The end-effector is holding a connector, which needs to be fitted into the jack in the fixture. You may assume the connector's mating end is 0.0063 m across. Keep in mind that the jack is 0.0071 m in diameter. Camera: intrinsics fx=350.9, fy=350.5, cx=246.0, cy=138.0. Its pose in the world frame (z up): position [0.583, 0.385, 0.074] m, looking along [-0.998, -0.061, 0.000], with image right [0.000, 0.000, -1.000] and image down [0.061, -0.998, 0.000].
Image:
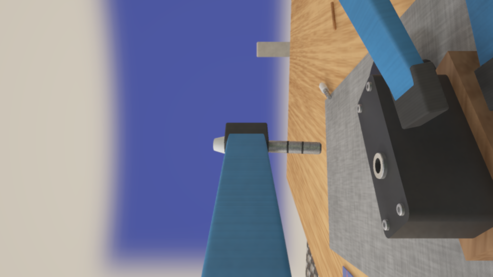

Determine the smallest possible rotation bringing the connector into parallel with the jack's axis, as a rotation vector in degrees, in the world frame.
[1, 9, 0]
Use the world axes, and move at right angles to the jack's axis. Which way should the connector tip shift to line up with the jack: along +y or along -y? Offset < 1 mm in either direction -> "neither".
-y
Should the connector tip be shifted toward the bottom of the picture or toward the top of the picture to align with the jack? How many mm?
down, 8.3 mm
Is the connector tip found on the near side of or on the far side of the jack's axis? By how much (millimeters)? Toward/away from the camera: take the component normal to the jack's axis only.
far side, 20.8 mm
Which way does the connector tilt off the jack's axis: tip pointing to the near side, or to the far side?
near side
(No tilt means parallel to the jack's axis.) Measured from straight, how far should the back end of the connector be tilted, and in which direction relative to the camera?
9°, toward the camera
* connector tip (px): (321, 148)
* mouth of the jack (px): (377, 165)
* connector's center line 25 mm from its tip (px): (272, 146)
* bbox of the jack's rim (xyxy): [375, 157, 380, 173]
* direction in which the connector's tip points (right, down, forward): [0.99, 0.03, -0.15]
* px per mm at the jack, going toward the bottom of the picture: 2.2
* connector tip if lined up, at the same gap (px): (331, 165)
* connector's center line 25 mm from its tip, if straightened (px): (272, 148)
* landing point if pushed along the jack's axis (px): (362, 148)
